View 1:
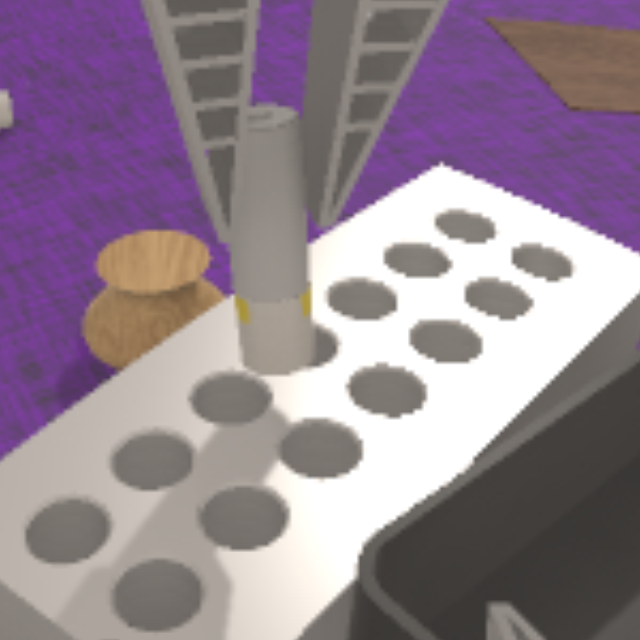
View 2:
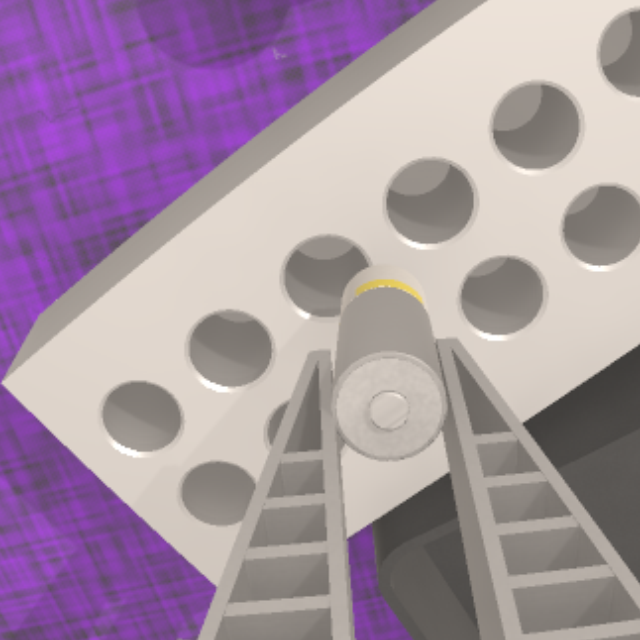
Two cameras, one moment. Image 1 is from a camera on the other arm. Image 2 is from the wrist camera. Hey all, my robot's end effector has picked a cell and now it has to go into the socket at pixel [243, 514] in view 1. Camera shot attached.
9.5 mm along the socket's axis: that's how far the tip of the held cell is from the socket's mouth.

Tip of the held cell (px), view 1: [278, 357]
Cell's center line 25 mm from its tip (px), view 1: [268, 244]
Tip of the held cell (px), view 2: [383, 305]
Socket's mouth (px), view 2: [307, 435]
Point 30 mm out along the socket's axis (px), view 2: [308, 526]
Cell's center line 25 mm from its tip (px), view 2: [386, 348]
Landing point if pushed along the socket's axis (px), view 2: [379, 284]
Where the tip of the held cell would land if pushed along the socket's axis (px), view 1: [277, 393]
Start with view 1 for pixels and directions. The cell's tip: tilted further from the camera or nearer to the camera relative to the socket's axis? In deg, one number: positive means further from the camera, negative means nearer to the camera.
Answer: -7
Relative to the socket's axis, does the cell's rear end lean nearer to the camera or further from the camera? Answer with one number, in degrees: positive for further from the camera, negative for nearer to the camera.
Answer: +7
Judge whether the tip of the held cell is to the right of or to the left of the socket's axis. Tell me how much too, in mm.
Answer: 6 mm right
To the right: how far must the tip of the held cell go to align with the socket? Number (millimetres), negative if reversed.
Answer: -6
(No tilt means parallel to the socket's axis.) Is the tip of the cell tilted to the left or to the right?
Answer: The tip is tilted to the right.
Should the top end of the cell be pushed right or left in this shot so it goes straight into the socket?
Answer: Right.
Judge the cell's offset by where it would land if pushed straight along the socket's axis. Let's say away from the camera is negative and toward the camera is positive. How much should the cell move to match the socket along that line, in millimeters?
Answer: +33 mm
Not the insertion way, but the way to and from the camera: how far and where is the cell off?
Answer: 33 mm too far from the camera
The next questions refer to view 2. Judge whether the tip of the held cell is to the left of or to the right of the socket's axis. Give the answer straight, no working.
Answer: Right
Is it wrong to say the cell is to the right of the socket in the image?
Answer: No
